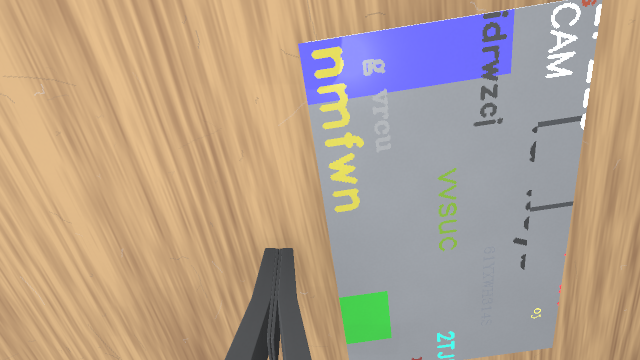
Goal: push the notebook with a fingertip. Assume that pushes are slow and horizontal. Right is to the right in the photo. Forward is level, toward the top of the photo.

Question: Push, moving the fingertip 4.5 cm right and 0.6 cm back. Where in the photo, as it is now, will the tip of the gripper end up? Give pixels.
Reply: [396, 277]

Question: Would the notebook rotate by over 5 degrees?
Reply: Yes

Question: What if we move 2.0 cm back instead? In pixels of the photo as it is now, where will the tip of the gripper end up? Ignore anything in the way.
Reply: [282, 308]
